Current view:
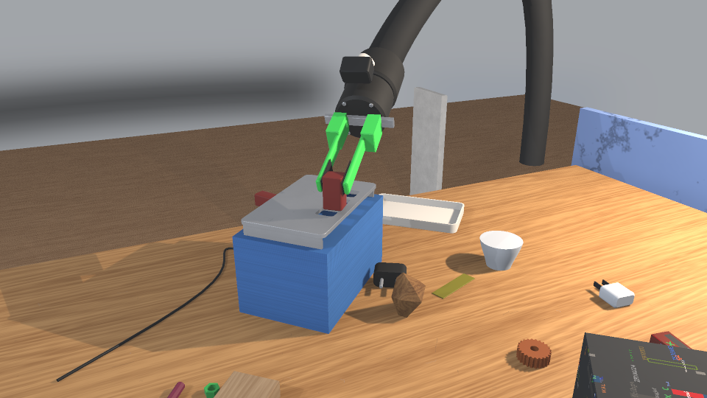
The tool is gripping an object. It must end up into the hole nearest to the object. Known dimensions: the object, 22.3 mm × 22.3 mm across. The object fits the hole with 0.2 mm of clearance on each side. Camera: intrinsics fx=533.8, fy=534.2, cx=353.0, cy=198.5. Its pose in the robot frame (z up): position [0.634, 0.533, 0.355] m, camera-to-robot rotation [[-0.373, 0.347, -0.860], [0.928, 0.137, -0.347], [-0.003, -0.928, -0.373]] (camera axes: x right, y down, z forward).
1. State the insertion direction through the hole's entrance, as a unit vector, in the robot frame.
[0.00, 0.00, -1.00]
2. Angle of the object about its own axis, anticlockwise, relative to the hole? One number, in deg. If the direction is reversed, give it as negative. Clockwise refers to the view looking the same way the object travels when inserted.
6
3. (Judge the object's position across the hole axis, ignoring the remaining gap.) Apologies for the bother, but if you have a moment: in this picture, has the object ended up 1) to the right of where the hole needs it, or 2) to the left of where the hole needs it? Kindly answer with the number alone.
1
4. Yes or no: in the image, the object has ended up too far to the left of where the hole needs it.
No
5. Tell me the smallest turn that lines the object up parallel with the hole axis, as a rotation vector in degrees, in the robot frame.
[0, 0, 0]
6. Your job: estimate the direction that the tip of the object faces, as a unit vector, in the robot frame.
[0.00, 0.00, -1.00]
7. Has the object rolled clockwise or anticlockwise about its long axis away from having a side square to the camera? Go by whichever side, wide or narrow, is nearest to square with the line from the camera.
clockwise
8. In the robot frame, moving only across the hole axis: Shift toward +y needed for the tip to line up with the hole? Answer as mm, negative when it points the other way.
-9.3
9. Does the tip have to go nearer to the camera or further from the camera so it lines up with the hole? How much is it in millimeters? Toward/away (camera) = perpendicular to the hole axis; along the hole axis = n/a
Can't tell exactly from this view: probably between 6.0 mm nearer and 7.0 mm further. I'd look again from closer, or from another side.
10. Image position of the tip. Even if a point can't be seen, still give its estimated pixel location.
(334, 206)
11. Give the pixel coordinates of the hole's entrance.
(327, 211)
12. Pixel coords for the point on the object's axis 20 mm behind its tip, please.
(334, 190)
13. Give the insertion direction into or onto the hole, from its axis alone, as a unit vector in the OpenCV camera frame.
[0.00, 0.93, 0.37]
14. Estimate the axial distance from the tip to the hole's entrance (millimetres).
7.6
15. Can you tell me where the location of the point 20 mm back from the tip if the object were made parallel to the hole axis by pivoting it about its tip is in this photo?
(334, 190)
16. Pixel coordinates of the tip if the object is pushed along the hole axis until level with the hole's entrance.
(335, 212)
